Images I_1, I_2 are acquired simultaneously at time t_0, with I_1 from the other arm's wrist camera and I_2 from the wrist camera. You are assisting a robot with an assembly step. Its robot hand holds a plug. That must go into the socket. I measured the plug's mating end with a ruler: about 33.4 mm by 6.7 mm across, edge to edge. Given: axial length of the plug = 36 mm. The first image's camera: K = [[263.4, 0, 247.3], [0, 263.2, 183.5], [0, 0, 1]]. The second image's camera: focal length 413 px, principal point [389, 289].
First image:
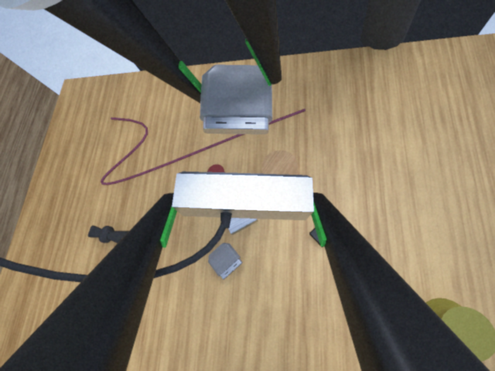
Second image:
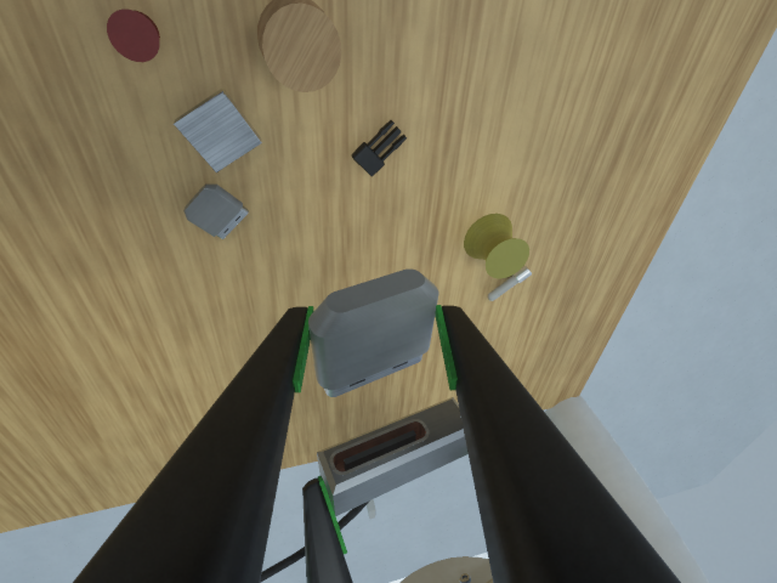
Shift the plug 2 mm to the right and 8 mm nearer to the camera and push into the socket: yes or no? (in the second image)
No. Tilt the plug's rear end 7 deg further from the camera, pivoting on its leading end. Twist it 2 deg clockwise, as seen from its rear end. Then make that move, and guide it straight in.

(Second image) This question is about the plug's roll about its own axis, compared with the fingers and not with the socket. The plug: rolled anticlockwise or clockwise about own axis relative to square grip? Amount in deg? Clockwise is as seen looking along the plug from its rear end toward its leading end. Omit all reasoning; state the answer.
Anticlockwise, 26 deg

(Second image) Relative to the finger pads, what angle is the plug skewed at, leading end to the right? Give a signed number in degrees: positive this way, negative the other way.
-1
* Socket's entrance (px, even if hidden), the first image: [228, 178]
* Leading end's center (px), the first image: [235, 131]
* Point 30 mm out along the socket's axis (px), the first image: [232, 120]
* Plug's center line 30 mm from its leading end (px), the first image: [236, 79]
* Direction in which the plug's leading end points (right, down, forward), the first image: [-0.01, 0.97, -0.23]
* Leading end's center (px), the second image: [374, 371]
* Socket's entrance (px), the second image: [381, 445]
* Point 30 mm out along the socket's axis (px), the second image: [381, 388]
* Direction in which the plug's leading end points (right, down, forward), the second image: [-0.04, 0.72, 0.69]
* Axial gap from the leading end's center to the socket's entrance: 29 mm
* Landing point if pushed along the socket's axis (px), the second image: [374, 425]
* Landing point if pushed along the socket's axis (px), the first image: [232, 184]

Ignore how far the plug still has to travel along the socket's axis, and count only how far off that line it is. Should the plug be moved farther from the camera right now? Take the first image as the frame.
No

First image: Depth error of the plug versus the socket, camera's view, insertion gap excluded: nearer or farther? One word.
farther

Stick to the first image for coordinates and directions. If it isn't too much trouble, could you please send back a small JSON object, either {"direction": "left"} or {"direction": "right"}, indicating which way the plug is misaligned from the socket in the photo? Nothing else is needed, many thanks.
{"direction": "right"}

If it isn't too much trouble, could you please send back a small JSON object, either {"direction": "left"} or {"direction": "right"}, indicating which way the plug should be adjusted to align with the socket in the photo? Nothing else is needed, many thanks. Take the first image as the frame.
{"direction": "left"}
